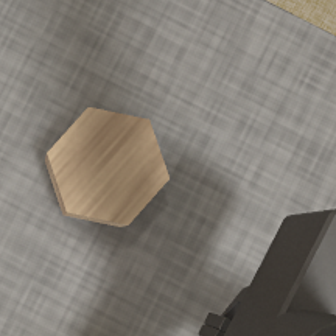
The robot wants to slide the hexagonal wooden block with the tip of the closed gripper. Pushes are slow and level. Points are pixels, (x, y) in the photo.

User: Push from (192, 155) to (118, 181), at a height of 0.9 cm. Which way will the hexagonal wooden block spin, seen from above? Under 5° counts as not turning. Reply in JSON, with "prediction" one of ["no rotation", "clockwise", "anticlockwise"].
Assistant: {"prediction": "clockwise"}
